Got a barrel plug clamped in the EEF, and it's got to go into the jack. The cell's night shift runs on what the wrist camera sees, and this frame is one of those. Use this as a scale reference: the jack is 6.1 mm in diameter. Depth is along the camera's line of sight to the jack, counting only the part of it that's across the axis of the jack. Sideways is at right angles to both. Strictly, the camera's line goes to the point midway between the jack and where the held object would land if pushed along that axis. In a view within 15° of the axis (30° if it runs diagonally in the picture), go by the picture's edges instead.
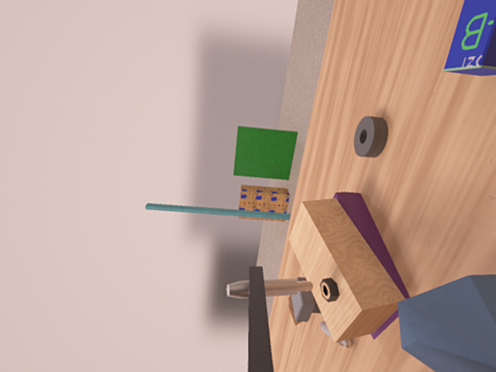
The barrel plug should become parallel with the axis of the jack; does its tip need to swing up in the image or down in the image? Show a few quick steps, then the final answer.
Tip at (311, 285)
50 mm back along its center line: (228, 290)
If it were straight, that would be at (227, 301)
The difference has a component of 10.3 px up in the image
At about 2.0 px/mm, that's 10.3 / 2.0 = 5.2 mm
Its rear end leans asin(5.2 / 50) = 6° that way, so its tip points down in the image
Answer: up

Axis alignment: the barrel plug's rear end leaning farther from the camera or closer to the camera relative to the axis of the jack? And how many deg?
6 deg closer
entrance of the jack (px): (325, 290)
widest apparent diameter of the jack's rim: 11 px
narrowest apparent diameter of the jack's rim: 5 px
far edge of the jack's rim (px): (323, 290)
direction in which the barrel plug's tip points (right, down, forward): [0.95, 0.06, 0.30]
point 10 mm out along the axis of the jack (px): (309, 293)
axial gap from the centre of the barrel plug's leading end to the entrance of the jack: 7.3 mm
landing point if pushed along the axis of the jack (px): (322, 283)
